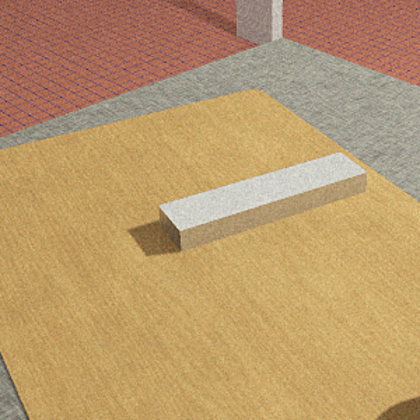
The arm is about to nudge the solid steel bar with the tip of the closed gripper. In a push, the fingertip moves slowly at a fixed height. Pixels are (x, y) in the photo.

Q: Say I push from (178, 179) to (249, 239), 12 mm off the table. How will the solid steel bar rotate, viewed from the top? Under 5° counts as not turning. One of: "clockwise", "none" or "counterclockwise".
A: counterclockwise
